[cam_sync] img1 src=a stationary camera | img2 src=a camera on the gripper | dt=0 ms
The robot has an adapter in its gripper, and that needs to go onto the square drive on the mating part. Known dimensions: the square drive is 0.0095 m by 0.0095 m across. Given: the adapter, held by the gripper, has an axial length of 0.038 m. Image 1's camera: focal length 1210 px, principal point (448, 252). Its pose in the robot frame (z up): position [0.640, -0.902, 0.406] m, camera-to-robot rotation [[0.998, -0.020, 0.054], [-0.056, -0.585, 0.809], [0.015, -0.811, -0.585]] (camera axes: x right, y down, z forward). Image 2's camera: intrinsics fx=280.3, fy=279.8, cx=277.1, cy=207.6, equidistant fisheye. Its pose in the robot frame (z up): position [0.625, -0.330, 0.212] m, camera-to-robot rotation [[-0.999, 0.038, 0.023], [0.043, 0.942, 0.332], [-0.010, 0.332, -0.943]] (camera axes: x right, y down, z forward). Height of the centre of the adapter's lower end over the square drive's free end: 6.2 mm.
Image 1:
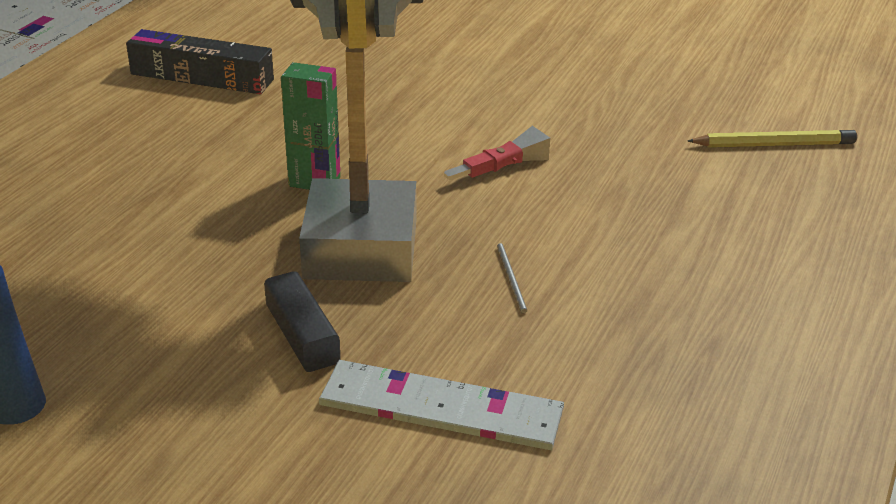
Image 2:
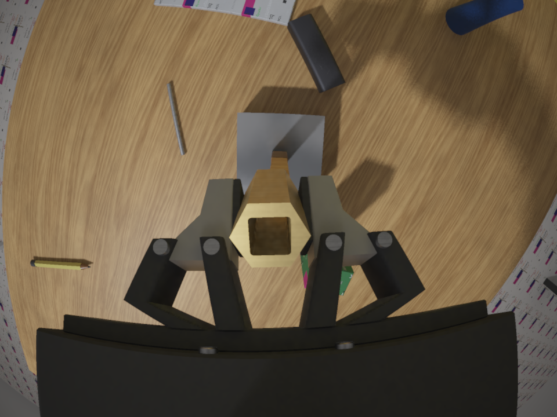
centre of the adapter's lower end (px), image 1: (358, 41)
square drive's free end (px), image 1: (354, 48)
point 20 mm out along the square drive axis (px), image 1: (353, 14)
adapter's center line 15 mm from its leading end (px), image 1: (357, 16)
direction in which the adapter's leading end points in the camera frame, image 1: [0.00, 0.81, 0.58]
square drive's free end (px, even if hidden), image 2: (278, 198)
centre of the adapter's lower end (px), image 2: (271, 191)
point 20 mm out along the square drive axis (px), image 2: (278, 217)
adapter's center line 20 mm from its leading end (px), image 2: (270, 210)
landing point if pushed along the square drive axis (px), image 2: (272, 186)
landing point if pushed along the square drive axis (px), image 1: (358, 52)
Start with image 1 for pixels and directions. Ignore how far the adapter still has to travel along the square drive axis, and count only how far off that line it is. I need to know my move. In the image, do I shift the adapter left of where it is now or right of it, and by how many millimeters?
Left of it, 2.2 mm
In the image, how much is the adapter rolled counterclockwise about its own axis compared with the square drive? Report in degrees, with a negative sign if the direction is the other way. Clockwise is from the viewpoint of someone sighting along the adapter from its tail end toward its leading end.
3
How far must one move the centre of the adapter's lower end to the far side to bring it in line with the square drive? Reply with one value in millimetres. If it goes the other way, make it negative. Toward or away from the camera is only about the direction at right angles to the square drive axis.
4.7
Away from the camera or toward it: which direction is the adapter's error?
Toward the camera.
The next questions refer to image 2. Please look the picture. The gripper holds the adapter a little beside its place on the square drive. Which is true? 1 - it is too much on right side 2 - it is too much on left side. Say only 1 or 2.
2
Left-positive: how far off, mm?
2.7 mm
